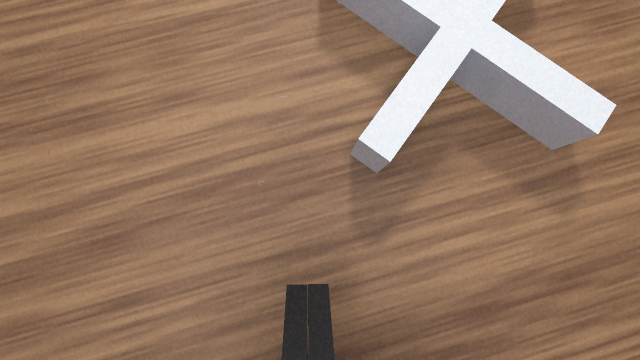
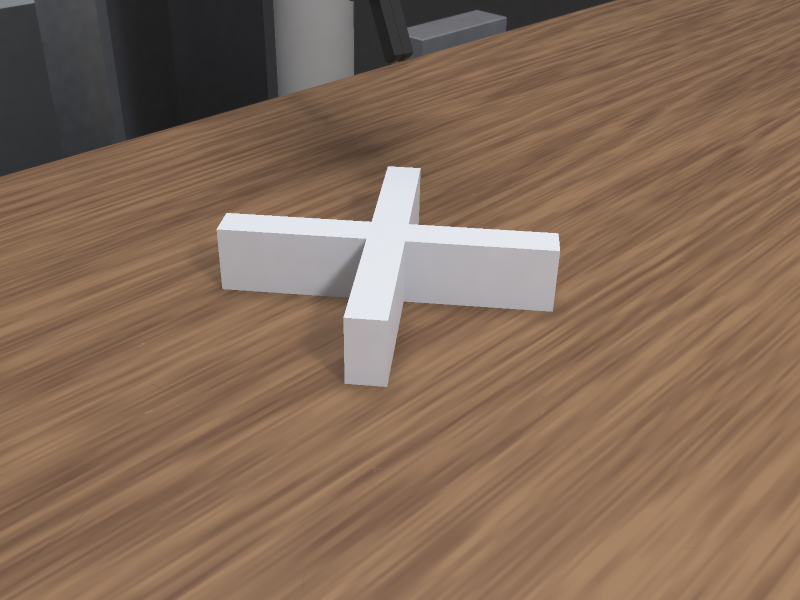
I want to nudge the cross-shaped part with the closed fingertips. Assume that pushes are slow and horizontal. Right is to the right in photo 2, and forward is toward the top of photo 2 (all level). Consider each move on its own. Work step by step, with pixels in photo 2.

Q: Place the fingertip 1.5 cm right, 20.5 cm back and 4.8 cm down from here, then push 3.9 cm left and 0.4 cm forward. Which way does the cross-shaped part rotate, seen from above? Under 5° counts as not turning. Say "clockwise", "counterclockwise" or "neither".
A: Center of mass: (387, 261)
Path: (435, 324) to (340, 318)
Looking along the push, its line passes 6.4 cm left of the center of mass.
Pushing on the left turns it clockwise.
Answer: clockwise

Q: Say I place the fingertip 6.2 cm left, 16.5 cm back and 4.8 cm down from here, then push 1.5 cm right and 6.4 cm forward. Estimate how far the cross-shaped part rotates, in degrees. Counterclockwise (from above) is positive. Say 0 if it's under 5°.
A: Center of mass: (387, 261)
Path: (258, 272) to (306, 210)
Looking along the push, its line passes 4.9 cm left of the center of mass.
Pushing on the left turns it clockwise.
Answer: -35

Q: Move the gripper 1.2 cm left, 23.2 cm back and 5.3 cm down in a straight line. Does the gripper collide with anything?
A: Path of the gripper's tip: (400, 59) to (365, 373)
Height above the table: 7.1 cm to 1.8 cm
After 16.6 cm, a finger hits the cross-shaped part at (365, 252).
Answer: Yes
